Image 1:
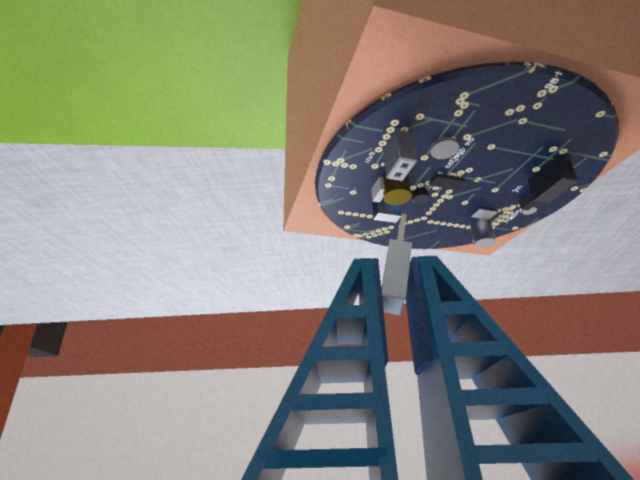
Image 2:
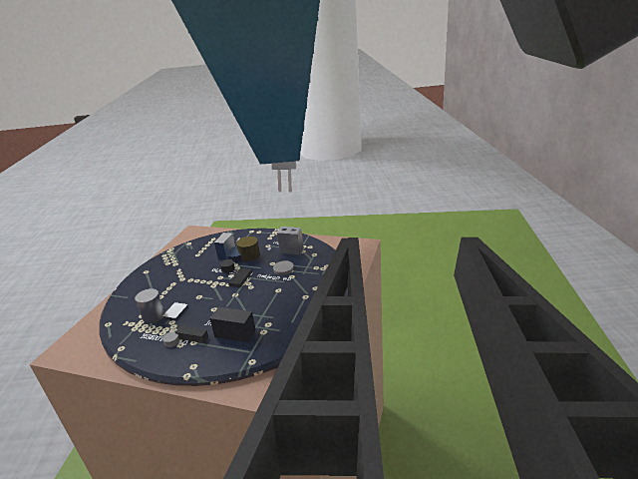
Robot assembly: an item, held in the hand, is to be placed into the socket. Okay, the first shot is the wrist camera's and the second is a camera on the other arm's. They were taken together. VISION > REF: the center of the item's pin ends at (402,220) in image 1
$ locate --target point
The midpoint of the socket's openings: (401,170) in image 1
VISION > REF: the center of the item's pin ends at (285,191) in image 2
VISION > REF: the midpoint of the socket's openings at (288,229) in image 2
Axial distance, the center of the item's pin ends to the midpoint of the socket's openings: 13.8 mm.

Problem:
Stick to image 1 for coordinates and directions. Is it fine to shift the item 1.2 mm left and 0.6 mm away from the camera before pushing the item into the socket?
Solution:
Not yet. That move goes the wrong way. Swing the item's tail end 12 deg right and 7 deg away from the camera, pivoting on its leading end. Roll it 18 deg clockwise, as seen from its tail end. Shift the item 1.2 mm right and 0.6 mm away from the camera. Then guide it straight in.
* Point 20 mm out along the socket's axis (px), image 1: (412,245)
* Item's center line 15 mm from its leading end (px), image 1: (394,280)
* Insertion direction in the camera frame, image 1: [-0.02, -0.88, 0.48]
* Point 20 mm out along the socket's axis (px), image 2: (281,176)
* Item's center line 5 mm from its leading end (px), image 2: (284,177)
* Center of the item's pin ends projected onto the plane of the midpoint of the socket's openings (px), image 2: (290,227)
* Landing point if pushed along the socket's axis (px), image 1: (396,170)
